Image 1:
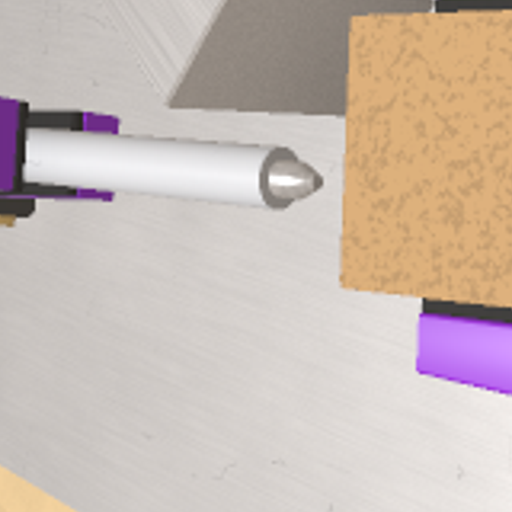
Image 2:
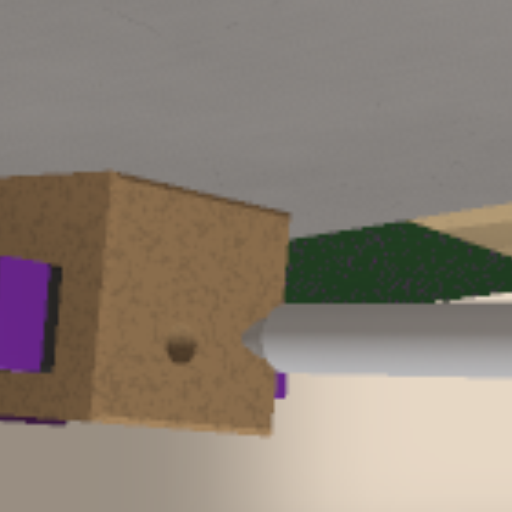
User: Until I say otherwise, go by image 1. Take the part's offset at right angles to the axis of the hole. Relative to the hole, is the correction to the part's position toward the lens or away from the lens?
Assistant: Toward the lens
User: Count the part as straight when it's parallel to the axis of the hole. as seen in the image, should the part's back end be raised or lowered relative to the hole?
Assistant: it should be lowered.
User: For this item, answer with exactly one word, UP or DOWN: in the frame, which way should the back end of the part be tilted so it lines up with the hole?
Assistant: DOWN
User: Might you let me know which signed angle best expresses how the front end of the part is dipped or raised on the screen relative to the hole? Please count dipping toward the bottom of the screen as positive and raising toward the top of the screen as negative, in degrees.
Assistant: +2°
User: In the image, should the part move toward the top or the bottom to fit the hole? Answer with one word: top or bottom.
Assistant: top
